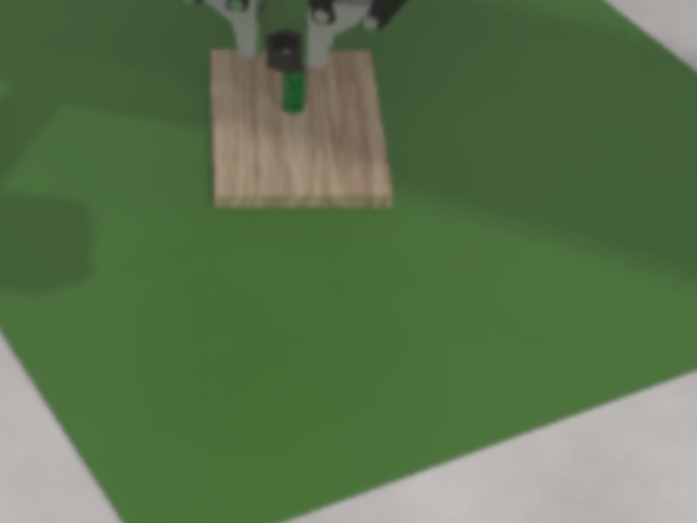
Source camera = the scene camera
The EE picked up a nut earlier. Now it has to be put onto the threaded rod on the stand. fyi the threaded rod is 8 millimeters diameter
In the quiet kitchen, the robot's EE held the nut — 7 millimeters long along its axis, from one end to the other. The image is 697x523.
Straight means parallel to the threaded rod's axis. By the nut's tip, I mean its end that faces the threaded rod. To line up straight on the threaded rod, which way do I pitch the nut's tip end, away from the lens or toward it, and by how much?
Toward the lens, 10.5°
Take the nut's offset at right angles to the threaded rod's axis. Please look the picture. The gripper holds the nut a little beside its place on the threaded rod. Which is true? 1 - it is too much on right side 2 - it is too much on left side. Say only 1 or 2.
2
